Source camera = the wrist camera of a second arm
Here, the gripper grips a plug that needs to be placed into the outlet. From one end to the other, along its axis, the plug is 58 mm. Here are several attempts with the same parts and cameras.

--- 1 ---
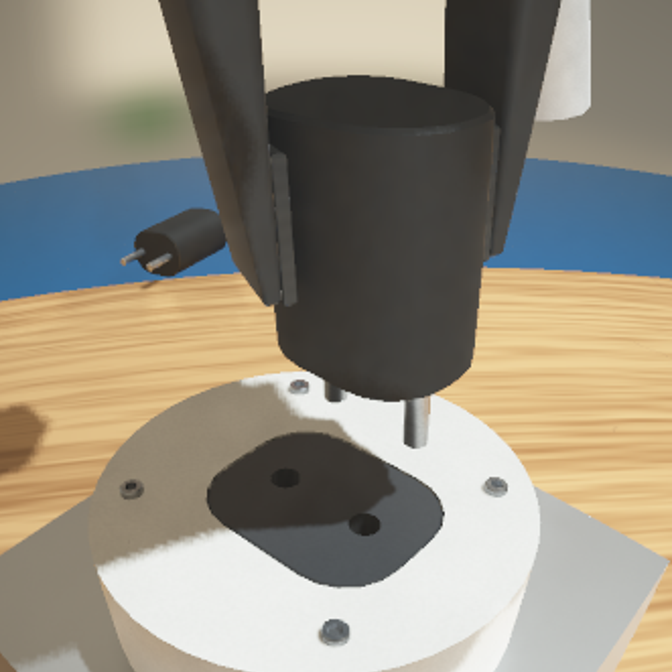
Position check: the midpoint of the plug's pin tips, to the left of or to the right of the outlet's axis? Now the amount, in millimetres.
9 mm right
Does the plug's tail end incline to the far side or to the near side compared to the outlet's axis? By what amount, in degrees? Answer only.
5° to the near side
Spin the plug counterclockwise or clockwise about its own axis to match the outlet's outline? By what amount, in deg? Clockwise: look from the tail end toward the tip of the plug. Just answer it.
3° counterclockwise
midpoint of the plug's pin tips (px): (374, 419)
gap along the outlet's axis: 11 mm

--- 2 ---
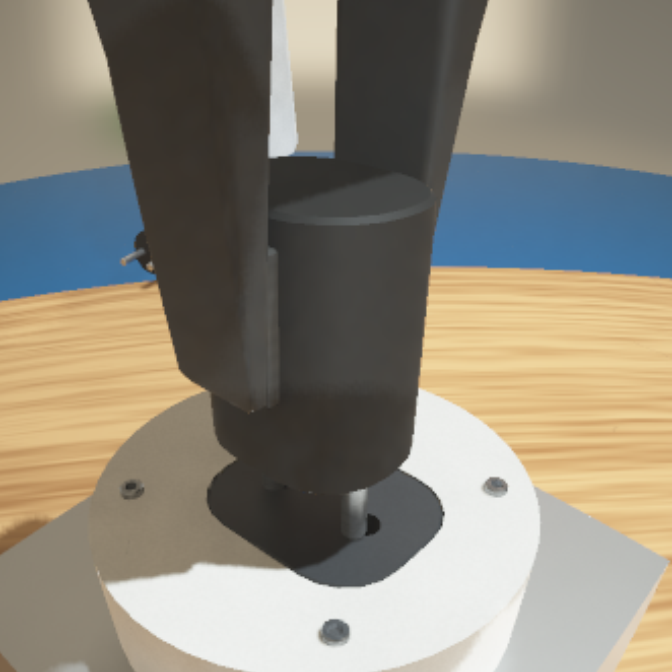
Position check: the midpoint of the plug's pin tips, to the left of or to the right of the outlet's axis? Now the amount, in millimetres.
2 mm left
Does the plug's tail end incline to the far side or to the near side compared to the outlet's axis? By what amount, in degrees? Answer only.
0°
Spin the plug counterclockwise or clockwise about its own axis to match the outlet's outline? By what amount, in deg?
0°
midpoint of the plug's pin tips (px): (312, 507)
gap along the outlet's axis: 0 mm

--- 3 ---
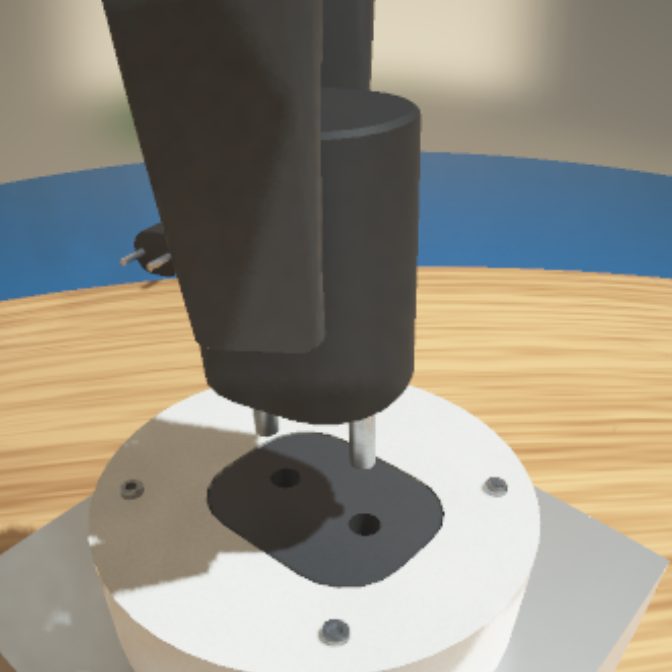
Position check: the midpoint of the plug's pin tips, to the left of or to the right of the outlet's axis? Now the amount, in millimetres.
2 mm left
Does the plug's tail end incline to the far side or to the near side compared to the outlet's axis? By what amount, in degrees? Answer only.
3° to the near side
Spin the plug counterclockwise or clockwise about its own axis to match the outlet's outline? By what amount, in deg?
11° clockwise
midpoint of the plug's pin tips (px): (313, 446)
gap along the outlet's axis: 11 mm

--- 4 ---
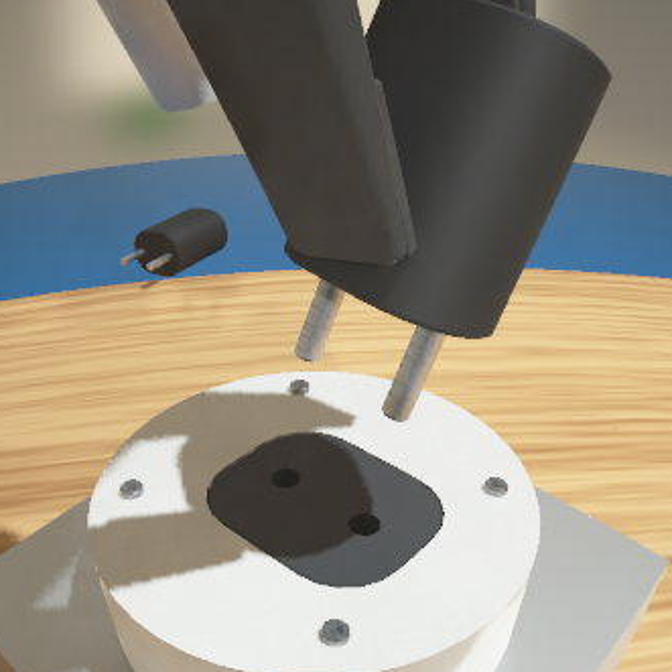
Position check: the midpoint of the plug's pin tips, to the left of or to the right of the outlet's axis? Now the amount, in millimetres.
4 mm right
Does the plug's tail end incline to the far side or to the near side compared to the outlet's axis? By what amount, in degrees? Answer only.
12° to the far side
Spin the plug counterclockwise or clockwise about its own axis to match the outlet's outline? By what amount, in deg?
3° counterclockwise
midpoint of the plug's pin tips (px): (348, 385)
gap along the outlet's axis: 27 mm

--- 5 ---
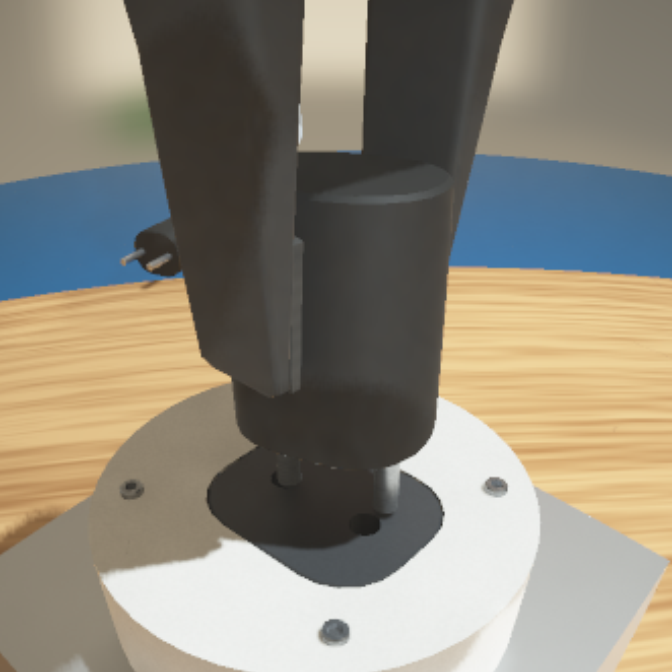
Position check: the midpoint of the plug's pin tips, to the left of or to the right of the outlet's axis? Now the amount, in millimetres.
2 mm right
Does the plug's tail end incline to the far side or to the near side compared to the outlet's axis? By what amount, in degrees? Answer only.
2° to the far side
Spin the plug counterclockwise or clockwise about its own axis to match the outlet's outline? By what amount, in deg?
17° clockwise
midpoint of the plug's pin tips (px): (336, 494)
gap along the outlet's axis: 1 mm

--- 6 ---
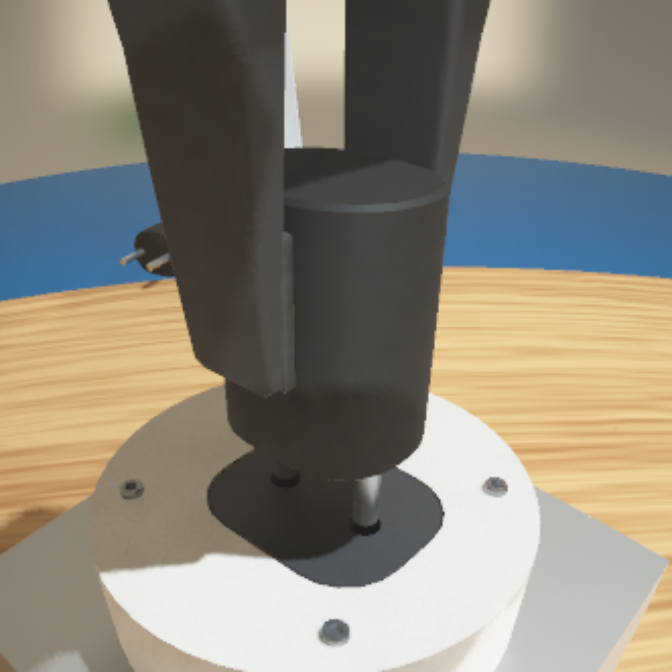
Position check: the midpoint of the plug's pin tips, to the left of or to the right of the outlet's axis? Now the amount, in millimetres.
0 mm
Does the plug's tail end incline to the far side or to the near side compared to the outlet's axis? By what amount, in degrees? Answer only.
0°
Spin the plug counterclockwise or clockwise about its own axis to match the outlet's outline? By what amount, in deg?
0°
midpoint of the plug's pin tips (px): (323, 495)
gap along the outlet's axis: 1 mm

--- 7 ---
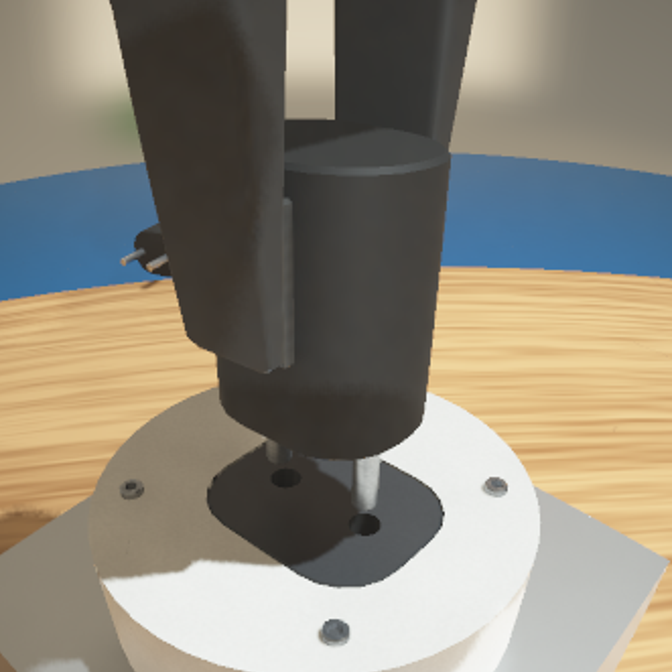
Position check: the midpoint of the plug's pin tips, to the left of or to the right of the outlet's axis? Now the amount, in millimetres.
1 mm left
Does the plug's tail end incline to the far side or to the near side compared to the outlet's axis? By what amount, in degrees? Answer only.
0°
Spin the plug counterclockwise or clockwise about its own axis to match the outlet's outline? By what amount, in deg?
2° clockwise
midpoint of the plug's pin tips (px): (320, 480)
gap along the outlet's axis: 6 mm

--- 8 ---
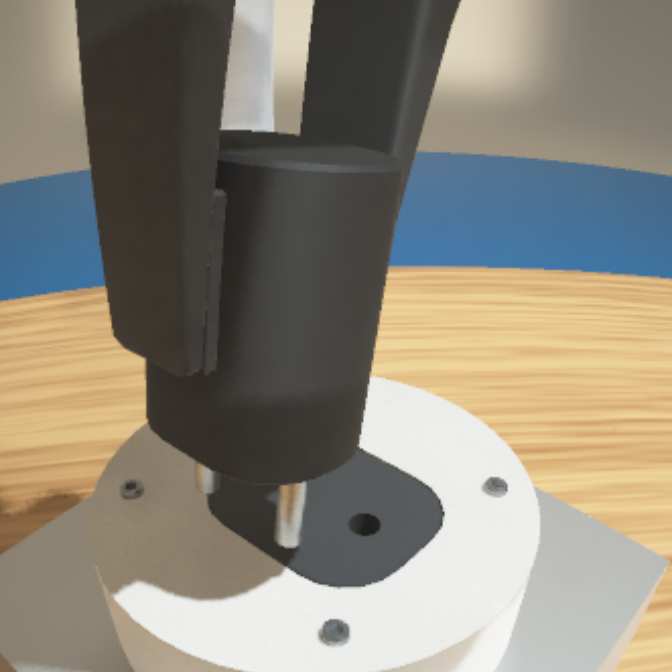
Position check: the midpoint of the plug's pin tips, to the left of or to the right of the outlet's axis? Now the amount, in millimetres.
13 mm left
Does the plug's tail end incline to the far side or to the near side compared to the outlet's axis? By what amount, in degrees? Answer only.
6° to the far side
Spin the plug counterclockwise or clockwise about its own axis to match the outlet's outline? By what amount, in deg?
0°
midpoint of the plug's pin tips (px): (245, 513)
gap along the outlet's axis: 7 mm
